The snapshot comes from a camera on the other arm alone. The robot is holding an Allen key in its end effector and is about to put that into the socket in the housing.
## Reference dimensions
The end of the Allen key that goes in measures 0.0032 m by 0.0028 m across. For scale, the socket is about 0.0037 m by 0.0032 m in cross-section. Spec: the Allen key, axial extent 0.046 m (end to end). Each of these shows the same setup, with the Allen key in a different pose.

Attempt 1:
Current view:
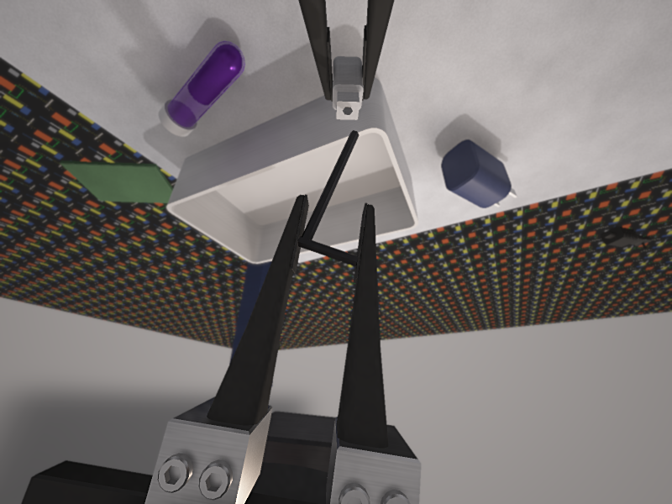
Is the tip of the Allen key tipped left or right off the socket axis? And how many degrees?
20° right
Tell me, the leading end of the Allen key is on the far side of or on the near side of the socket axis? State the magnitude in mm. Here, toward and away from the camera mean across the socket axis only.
2.7 mm to the far side
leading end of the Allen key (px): (355, 133)
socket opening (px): (347, 110)
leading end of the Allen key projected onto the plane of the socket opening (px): (354, 117)

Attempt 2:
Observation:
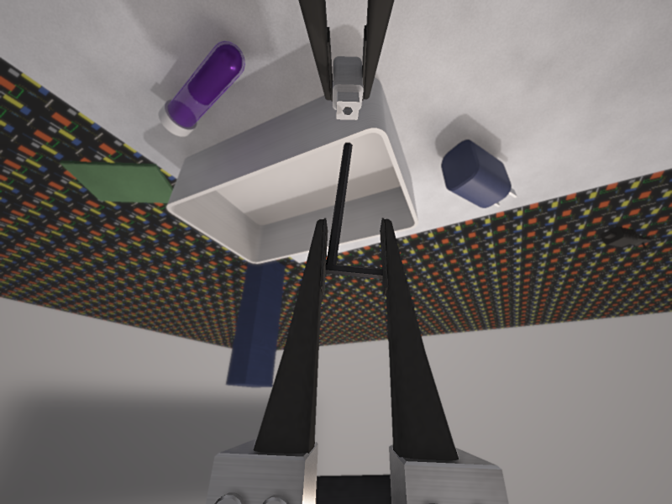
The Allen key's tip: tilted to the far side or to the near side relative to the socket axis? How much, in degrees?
8° to the near side
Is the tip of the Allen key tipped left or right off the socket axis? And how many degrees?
8° right
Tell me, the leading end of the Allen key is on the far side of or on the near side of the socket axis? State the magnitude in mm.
5.0 mm to the far side
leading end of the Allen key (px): (348, 144)
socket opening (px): (347, 110)
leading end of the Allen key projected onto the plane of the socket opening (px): (347, 123)

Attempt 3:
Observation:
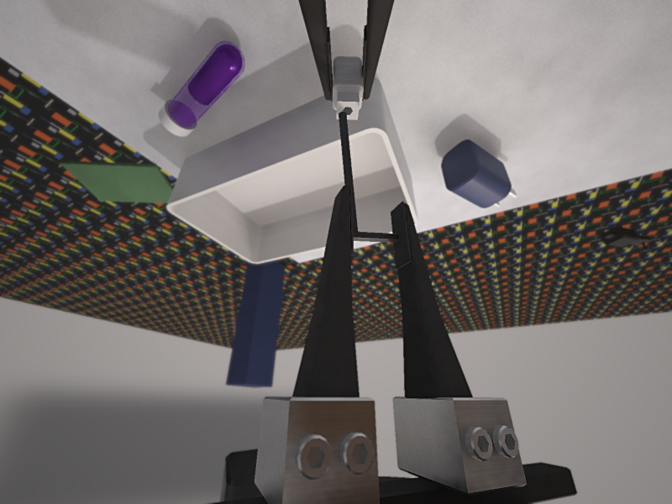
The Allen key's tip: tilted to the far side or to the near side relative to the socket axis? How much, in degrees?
11° to the near side
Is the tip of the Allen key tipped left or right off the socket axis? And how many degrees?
4° left
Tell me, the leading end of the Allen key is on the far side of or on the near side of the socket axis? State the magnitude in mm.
0.8 mm to the far side
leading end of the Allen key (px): (342, 114)
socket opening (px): (347, 110)
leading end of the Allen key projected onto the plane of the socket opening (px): (342, 113)

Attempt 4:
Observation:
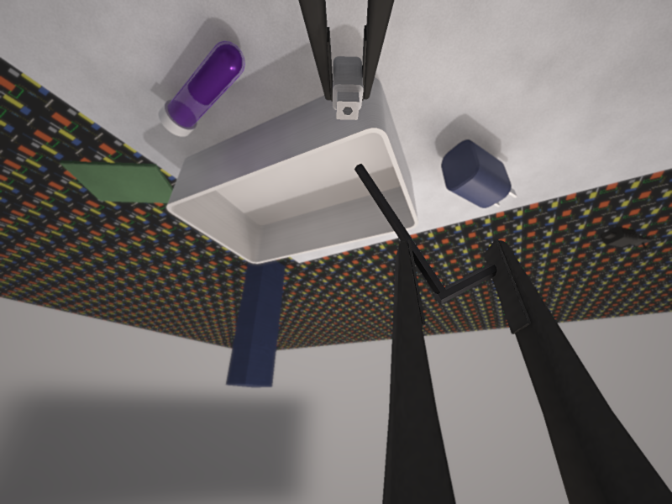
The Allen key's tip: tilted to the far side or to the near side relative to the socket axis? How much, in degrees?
4° to the near side
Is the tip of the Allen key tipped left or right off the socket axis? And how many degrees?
26° left
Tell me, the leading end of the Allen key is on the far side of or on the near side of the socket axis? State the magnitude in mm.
0.7 mm to the near side
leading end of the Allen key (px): (358, 167)
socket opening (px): (347, 110)
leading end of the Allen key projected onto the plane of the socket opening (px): (356, 108)

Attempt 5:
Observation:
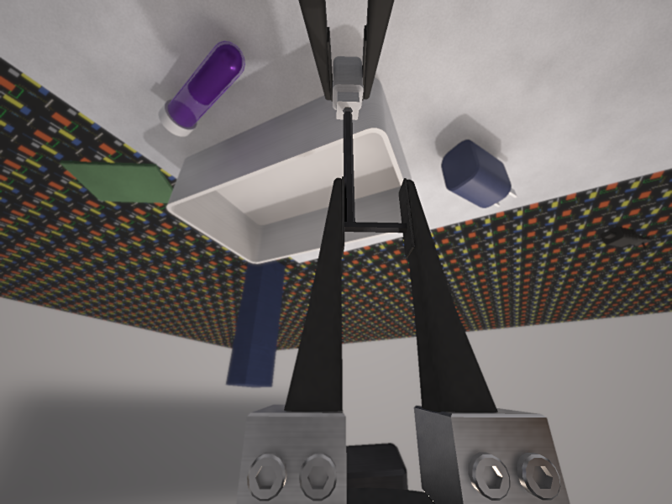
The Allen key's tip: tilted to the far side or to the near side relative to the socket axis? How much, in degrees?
0°
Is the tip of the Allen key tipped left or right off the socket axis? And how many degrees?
0°
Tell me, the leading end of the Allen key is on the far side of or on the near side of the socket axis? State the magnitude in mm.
0.0 mm
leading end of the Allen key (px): (347, 114)
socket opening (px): (347, 110)
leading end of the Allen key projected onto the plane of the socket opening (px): (347, 110)

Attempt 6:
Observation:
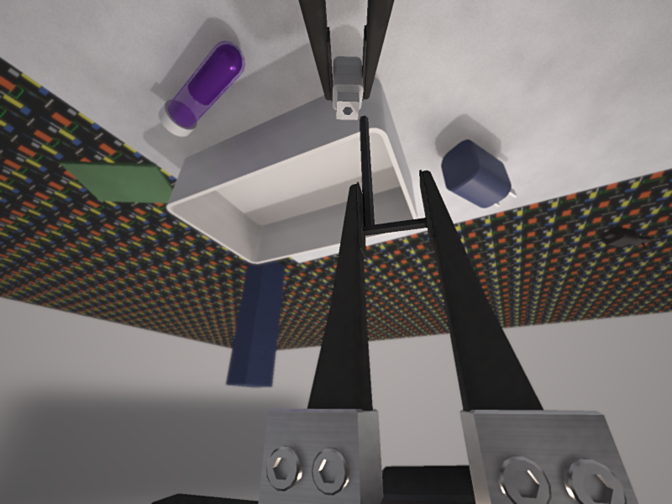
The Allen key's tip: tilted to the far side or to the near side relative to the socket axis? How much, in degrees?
0°
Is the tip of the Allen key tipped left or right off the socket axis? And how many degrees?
0°
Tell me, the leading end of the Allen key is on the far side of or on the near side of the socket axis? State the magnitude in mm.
2.2 mm to the far side
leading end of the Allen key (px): (363, 118)
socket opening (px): (347, 110)
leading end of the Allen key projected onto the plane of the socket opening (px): (363, 115)

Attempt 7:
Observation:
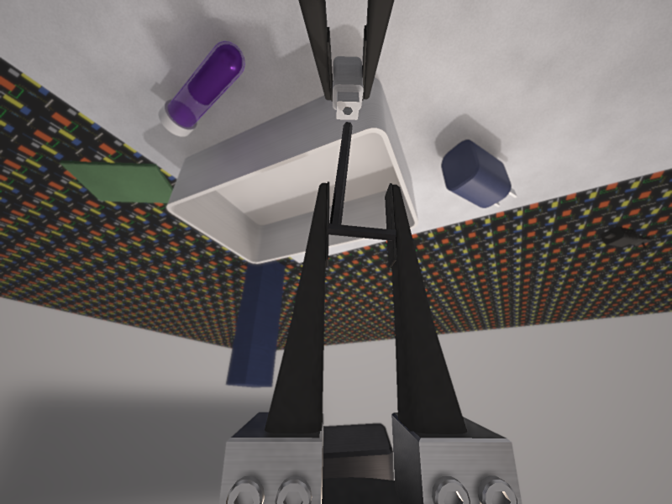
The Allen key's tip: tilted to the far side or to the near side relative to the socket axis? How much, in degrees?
7° to the far side
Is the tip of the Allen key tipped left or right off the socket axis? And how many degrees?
5° right
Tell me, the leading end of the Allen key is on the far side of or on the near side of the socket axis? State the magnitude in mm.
1.3 mm to the far side
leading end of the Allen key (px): (348, 125)
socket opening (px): (347, 110)
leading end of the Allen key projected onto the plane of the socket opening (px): (347, 114)

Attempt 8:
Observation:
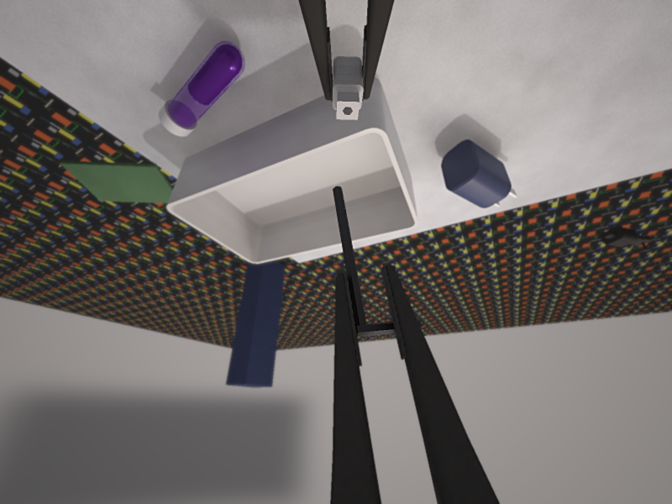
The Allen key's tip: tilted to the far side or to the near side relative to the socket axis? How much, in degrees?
2° to the far side
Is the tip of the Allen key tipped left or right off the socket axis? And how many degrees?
8° left
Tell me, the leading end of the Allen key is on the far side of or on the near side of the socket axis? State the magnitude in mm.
4.6 mm to the far side
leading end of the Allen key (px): (337, 188)
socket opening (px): (347, 110)
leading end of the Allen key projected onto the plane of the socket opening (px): (337, 122)
